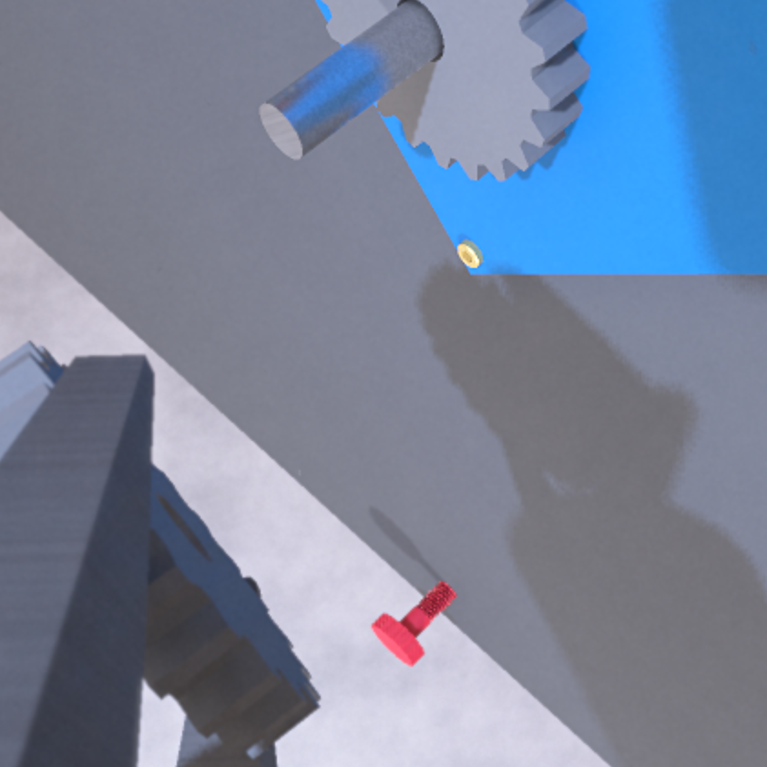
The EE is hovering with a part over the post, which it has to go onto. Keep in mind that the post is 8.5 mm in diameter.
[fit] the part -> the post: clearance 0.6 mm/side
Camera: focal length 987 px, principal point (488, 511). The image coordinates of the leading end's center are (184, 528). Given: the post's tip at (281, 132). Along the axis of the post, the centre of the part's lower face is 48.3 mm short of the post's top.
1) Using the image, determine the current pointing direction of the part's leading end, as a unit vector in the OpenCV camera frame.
[0.78, -0.60, 0.15]
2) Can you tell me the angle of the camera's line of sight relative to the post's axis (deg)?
66°
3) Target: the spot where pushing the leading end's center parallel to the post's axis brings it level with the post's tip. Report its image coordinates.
(476, 273)
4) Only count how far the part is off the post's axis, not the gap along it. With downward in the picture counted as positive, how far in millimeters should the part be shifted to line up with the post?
-29.4 mm
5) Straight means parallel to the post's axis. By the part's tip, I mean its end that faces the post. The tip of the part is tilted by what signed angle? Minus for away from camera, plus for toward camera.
+12°
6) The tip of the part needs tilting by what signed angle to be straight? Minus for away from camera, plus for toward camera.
-12°
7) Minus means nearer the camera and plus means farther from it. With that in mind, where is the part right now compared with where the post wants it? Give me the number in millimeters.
-21.9 mm
